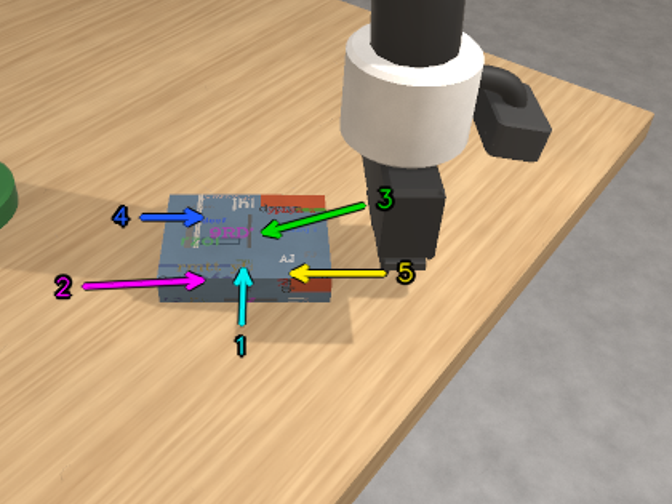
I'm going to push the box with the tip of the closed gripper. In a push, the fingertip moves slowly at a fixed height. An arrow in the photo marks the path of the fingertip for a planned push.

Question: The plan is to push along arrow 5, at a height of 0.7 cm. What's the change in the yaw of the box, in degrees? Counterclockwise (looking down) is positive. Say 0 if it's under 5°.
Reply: -7
